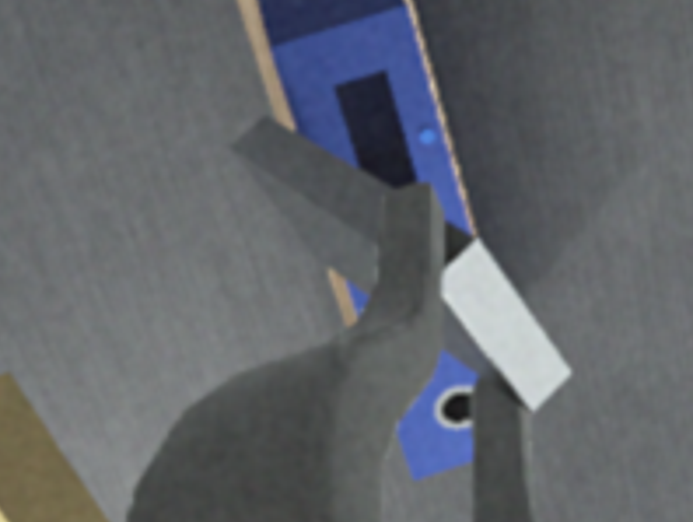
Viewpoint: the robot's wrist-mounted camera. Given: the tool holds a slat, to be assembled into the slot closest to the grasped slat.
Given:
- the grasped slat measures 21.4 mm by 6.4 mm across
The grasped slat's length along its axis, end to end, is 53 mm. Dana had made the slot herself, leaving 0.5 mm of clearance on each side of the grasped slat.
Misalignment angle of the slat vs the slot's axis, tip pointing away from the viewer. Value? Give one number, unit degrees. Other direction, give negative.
+3
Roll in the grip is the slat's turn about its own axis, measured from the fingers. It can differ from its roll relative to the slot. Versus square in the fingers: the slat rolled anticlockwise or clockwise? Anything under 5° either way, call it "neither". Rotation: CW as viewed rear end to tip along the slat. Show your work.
Across its tip, its midline runs from (273, 203) to (308, 172)
Square in the fingers, that would run from (271, 200) to (310, 175)
So it's rolled about 10° anticlockwise
Final answer: Anticlockwise
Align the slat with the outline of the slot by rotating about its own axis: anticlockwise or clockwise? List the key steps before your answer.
Across its tip, its midline runs from (273, 203) to (308, 172)
Matched to the slot, that would run from (270, 198) to (311, 177)
So it's rolled about 17° anticlockwise
Final answer: Clockwise
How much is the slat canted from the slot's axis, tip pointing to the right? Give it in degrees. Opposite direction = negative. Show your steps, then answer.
Tip at (290, 187)
50 mm back along its center line: (489, 318)
If it were straight, that would be at (344, 401)
The difference has a component of 163.5 px to the right
At about 9.6 px/mm, that's 163.5 / 9.6 = 17.0 mm
Its rear end leans asin(17.0 / 50) = 20° that way, so its tip points to the left
Final answer: -20
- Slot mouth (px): (381, 150)
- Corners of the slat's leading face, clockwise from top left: (228, 146), (265, 114), (350, 226), (315, 258)
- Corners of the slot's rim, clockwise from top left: (333, 85), (386, 69), (427, 211), (377, 227)
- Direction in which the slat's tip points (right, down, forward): [-0.51, -0.24, 0.83]
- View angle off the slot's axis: 27°
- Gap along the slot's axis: 2.4 mm
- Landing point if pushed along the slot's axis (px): (289, 180)
